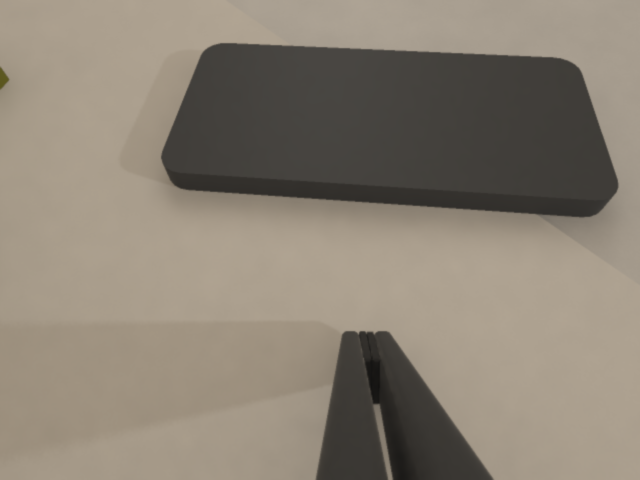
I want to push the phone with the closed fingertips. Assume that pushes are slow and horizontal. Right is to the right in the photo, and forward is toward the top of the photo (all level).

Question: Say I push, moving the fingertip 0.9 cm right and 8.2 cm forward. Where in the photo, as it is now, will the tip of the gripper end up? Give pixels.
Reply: (378, 140)

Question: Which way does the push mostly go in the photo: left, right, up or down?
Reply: up

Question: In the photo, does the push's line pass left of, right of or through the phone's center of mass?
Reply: Through it

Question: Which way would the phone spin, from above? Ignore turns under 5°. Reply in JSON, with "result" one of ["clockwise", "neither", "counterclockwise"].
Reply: {"result": "neither"}
